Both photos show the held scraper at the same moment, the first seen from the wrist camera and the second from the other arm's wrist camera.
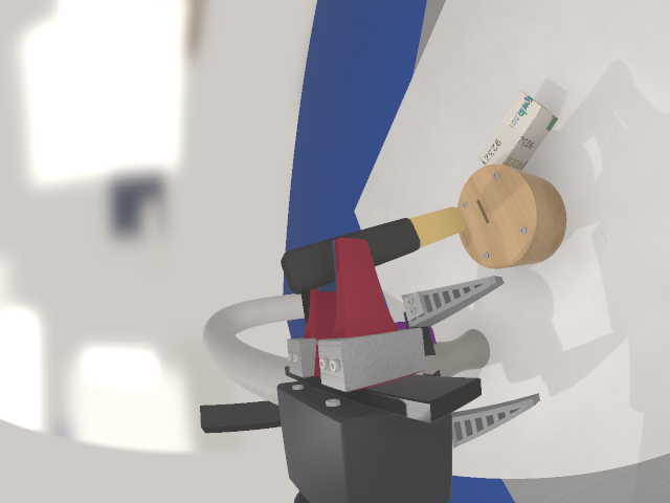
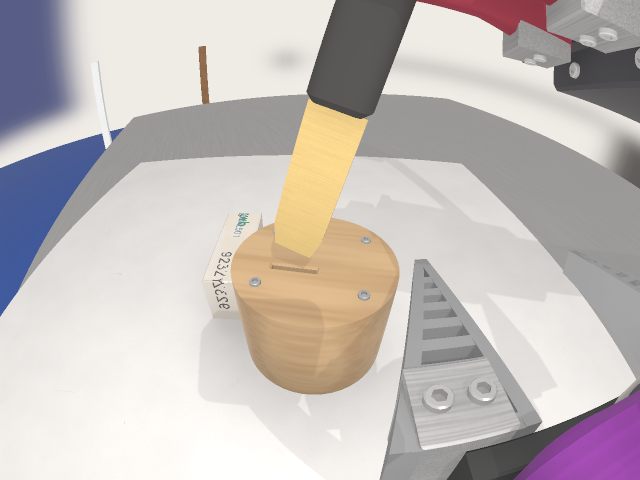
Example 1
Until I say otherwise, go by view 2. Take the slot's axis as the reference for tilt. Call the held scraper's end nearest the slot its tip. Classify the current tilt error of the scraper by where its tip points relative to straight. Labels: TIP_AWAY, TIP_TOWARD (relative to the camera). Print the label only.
TIP_AWAY

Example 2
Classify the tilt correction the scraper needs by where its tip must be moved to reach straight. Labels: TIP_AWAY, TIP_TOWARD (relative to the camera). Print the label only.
TIP_TOWARD

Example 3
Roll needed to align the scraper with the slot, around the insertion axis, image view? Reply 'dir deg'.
ccw 9

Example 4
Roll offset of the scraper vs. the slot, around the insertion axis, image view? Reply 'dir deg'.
cw 9

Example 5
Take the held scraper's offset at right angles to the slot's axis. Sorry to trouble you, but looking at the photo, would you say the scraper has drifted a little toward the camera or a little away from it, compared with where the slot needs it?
toward

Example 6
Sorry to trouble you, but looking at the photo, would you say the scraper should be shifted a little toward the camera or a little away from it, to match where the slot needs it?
away

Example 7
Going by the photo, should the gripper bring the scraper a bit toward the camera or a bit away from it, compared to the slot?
A bit away from the camera, 6.6 mm.

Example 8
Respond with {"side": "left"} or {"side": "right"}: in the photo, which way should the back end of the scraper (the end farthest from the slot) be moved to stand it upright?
{"side": "left"}

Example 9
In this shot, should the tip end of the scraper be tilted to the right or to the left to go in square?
It should be tilted to the right.

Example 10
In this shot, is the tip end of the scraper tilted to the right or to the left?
It's tilted to the left.
